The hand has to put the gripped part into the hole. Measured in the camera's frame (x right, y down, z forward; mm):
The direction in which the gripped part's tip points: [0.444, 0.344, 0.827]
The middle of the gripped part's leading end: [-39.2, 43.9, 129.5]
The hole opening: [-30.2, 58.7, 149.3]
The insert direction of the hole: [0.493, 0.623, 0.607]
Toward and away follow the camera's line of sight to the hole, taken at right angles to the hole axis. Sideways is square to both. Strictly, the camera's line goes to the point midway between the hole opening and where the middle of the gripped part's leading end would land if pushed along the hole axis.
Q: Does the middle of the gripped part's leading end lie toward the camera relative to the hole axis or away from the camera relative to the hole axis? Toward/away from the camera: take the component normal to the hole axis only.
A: Toward

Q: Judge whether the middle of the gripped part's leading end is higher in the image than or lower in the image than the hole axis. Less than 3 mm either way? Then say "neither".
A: neither

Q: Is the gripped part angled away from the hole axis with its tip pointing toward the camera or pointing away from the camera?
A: Away

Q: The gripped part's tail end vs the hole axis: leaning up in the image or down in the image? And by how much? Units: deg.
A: Down, 16 degrees
